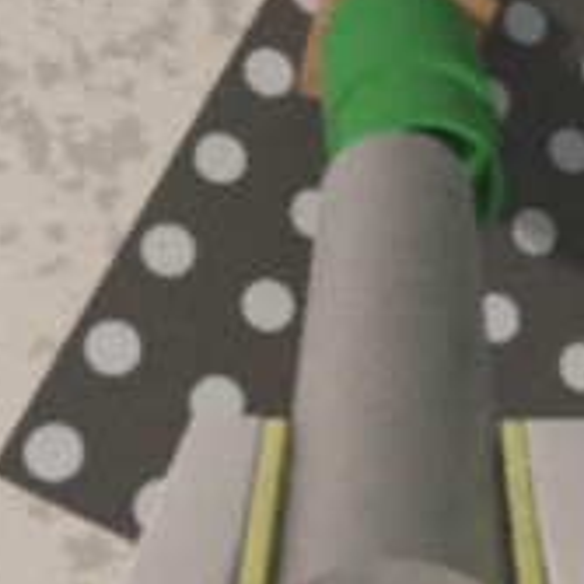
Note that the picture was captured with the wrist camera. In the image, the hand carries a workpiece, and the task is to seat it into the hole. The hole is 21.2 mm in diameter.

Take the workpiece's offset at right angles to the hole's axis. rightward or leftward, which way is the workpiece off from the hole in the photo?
leftward
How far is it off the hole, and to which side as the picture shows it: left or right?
3.9 mm to the left
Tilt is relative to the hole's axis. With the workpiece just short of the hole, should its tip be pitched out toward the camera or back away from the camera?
Out toward the camera
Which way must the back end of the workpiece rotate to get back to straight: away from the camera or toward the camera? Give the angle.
Away from the camera, 3°
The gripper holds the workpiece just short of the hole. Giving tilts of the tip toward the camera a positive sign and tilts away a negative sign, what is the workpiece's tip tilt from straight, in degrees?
-3°
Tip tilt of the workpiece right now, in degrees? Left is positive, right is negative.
-4°
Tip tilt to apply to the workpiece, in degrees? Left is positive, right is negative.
+4°
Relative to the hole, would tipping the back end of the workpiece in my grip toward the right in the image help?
Yes
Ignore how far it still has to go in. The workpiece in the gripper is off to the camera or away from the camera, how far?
To the camera, 5.9 mm.
